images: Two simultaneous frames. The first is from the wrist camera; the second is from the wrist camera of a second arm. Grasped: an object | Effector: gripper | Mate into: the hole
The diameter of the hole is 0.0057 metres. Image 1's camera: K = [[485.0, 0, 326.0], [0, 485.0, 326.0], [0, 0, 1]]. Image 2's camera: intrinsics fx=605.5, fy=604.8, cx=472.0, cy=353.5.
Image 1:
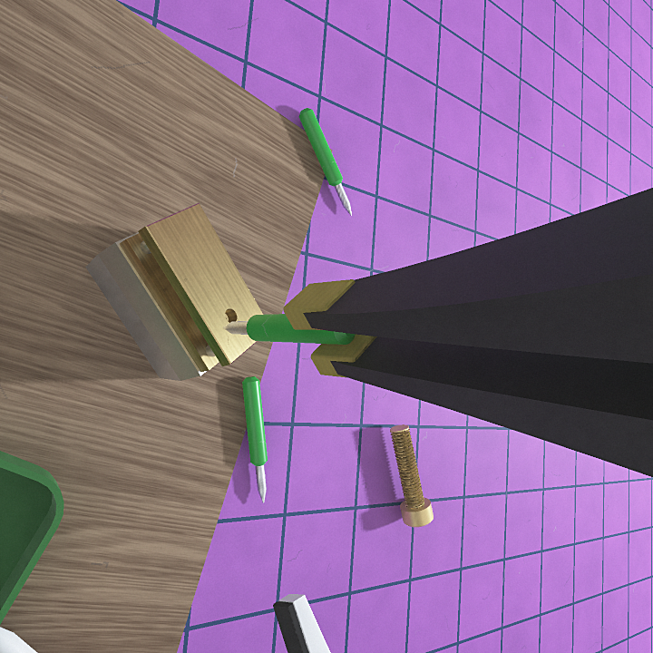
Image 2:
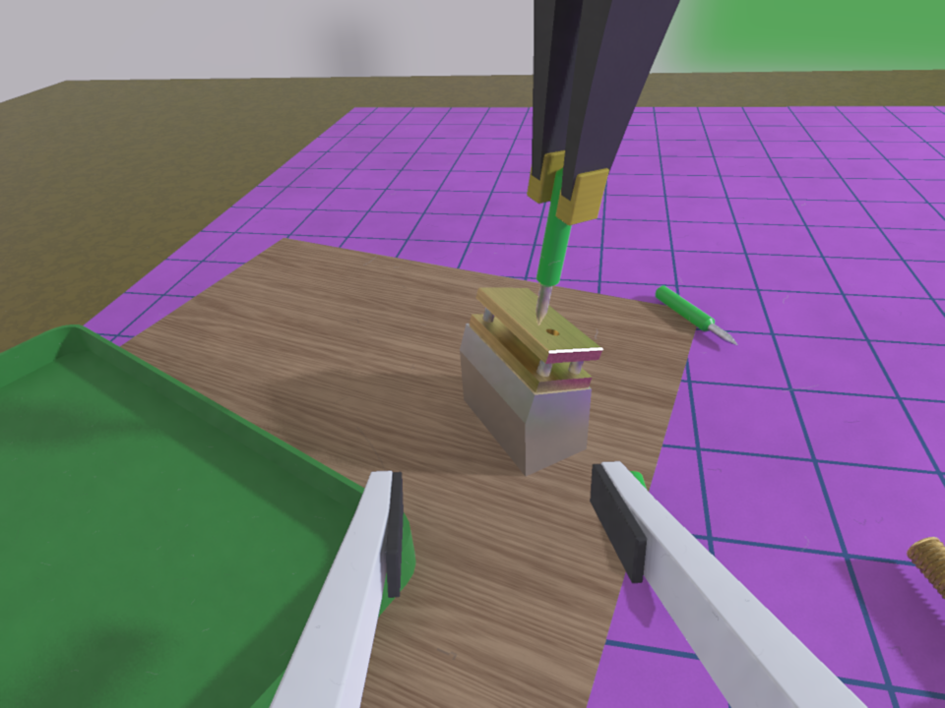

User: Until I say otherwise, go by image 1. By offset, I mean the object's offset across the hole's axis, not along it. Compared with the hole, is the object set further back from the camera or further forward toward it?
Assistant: Further forward
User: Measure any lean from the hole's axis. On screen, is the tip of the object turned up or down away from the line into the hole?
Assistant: up
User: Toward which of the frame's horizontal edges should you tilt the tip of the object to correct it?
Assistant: Toward the bottom edge
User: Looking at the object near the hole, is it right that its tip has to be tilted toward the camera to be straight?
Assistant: Yes
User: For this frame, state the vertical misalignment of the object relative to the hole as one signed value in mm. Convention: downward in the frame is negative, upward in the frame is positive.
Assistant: -3 mm
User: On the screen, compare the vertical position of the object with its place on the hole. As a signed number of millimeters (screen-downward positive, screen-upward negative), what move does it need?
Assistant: -3 mm
